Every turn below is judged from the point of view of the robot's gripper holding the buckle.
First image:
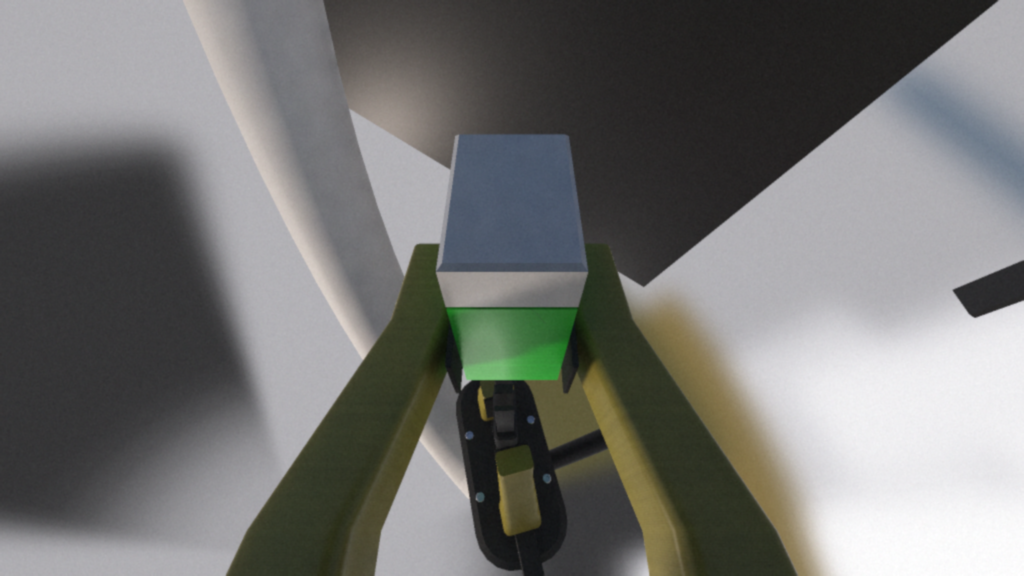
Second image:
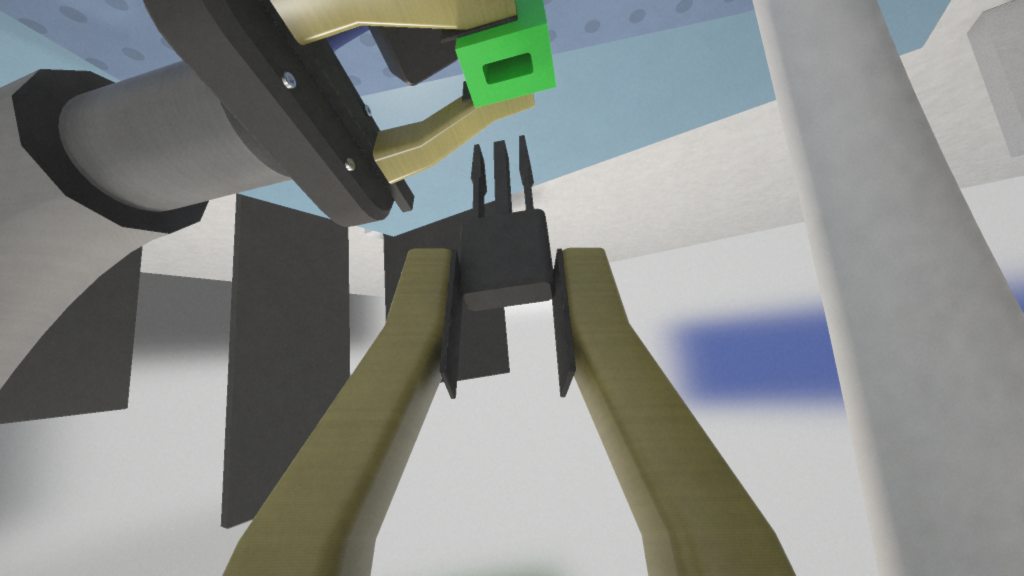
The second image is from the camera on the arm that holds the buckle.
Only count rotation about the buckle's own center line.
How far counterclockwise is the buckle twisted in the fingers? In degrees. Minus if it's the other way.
11
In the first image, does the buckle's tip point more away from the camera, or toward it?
toward
